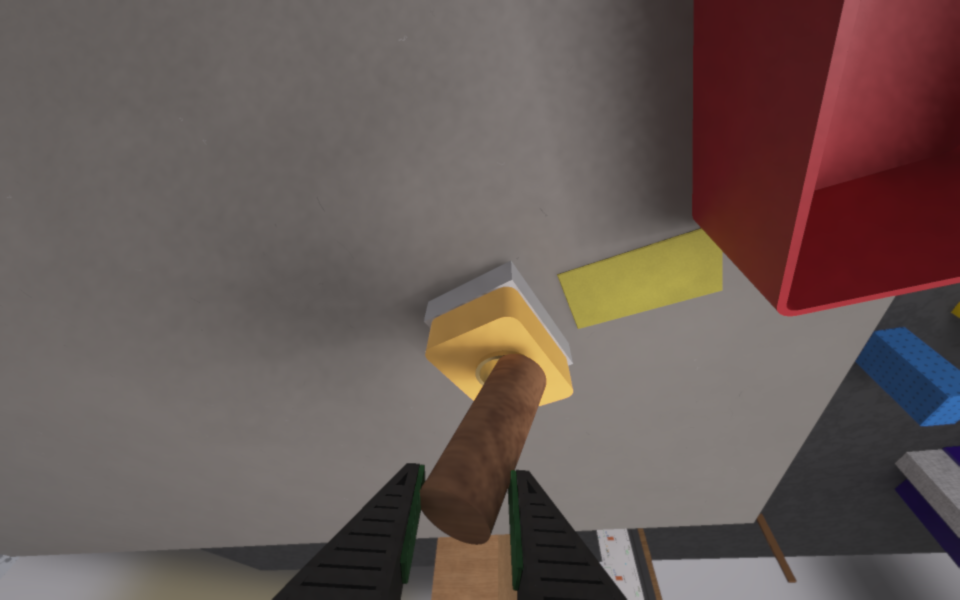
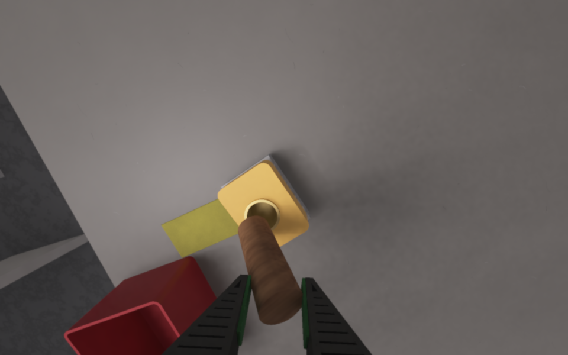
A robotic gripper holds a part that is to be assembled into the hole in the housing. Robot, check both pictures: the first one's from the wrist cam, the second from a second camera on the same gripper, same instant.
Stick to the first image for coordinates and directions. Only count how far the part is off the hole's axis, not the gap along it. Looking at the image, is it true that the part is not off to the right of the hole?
No
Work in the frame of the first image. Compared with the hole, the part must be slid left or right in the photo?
Left
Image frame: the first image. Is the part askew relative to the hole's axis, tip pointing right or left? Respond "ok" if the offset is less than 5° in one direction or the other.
right
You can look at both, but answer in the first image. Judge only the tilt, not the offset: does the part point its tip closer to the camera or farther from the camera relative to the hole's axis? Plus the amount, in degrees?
farther, 13°
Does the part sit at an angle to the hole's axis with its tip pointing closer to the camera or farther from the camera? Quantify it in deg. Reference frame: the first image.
farther, 13°
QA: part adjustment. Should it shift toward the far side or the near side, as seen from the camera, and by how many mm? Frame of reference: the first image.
Far side, 7 mm
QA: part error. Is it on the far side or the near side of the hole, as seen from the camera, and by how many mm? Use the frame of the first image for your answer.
Near side, 7 mm
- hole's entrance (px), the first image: (505, 374)
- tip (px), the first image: (520, 376)
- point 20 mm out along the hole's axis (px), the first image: (505, 410)
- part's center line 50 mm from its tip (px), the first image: (476, 465)
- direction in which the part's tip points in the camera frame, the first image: [0.40, -0.45, 0.80]
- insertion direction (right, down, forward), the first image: [0.04, -0.65, 0.76]
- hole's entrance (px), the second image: (262, 216)
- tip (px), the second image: (253, 229)
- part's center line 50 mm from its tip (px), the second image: (271, 278)
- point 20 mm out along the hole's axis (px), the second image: (258, 227)
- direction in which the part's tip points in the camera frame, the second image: [-0.35, -0.37, 0.86]
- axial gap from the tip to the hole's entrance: 6 mm
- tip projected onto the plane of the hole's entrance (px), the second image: (254, 225)
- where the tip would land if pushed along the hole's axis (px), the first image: (519, 365)
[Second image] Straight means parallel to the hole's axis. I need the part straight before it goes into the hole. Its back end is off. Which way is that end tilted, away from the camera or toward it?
Away from the camera.
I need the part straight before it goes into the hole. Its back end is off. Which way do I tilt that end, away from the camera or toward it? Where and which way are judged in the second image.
Toward the camera.
